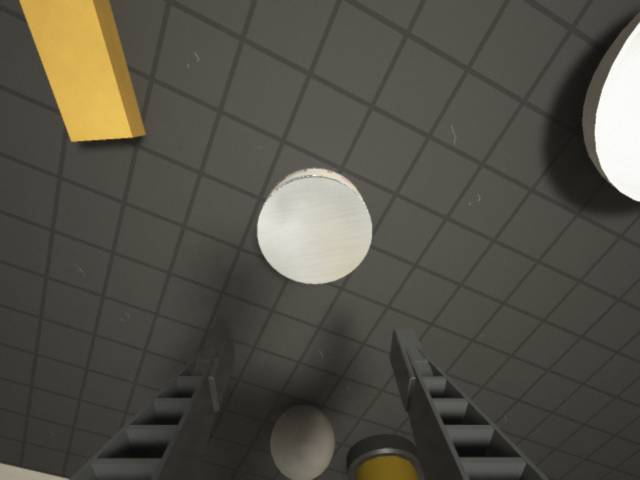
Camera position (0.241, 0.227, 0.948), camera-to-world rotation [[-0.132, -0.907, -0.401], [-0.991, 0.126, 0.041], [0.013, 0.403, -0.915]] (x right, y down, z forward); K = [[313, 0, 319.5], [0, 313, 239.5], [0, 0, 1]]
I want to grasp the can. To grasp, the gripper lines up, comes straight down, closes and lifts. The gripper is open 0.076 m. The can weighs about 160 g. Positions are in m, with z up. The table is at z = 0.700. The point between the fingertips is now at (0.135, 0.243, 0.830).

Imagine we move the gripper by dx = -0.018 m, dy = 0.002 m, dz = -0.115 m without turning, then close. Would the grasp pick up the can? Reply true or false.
false

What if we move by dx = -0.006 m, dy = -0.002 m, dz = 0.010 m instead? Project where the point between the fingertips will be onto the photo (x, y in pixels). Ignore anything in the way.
(319, 368)

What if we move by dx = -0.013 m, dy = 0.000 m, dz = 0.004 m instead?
(316, 369)

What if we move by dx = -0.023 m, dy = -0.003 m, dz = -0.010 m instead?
(324, 362)

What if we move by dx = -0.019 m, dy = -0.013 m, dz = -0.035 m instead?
(338, 324)
